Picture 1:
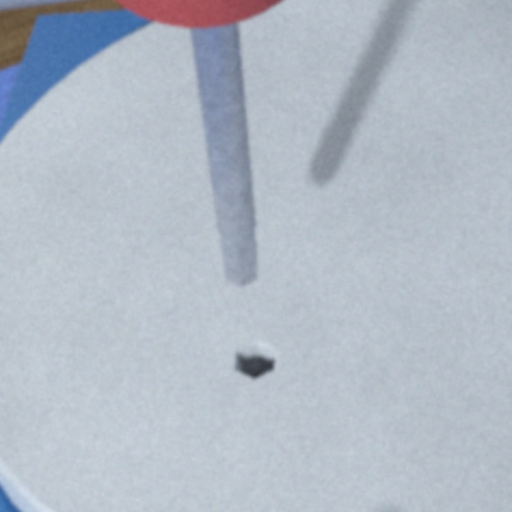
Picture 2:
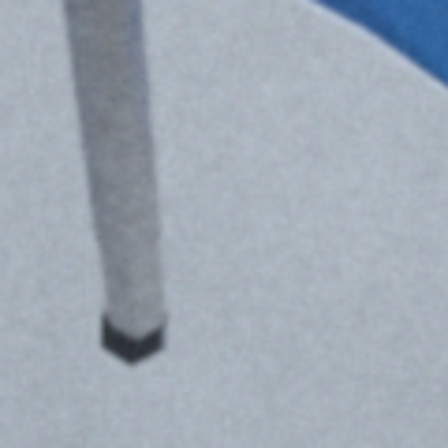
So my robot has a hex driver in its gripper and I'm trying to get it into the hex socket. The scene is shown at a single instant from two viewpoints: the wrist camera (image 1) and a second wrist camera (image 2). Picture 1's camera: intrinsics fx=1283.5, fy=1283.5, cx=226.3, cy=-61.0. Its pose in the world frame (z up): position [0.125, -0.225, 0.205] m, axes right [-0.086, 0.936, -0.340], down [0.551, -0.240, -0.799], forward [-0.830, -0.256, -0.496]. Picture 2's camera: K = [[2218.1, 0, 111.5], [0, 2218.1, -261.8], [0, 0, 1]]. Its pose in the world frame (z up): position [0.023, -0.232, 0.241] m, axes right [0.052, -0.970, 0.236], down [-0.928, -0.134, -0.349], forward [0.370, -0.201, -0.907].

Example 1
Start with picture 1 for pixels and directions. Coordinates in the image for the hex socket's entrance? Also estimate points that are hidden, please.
(256, 359)

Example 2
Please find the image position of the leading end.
(241, 271)

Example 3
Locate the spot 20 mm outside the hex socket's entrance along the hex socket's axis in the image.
(228, 219)

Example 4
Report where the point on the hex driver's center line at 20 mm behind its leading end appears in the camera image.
(230, 169)

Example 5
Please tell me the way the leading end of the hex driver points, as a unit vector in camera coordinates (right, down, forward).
[0.06, 0.63, 0.77]

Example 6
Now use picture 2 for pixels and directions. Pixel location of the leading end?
(137, 311)

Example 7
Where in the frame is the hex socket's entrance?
(131, 329)

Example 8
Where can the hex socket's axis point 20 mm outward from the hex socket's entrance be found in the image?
(146, 284)

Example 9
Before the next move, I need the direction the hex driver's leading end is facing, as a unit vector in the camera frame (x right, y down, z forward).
[0.06, 0.63, 0.77]

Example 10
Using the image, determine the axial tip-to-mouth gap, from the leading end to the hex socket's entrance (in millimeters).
12.4

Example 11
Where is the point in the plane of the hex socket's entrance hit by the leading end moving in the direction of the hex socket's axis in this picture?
(128, 337)

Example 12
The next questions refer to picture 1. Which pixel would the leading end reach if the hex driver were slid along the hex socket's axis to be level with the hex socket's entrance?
(258, 355)

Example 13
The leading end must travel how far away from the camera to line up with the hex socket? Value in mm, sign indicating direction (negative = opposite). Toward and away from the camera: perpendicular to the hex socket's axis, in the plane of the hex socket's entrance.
-0.4

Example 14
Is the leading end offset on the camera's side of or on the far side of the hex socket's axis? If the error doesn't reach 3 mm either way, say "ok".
ok

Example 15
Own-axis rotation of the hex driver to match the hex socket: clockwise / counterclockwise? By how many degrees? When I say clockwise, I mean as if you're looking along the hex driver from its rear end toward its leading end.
3 degrees clockwise

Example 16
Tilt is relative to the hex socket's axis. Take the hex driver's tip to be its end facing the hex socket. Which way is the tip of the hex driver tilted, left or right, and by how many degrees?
Left, 2 degrees

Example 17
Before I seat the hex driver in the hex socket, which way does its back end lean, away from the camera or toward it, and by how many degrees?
Toward the camera, by 18 degrees.

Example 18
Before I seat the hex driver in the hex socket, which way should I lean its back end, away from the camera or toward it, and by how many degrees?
Away from the camera, by 18 degrees.

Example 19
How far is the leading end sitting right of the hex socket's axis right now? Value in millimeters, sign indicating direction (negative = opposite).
0.3
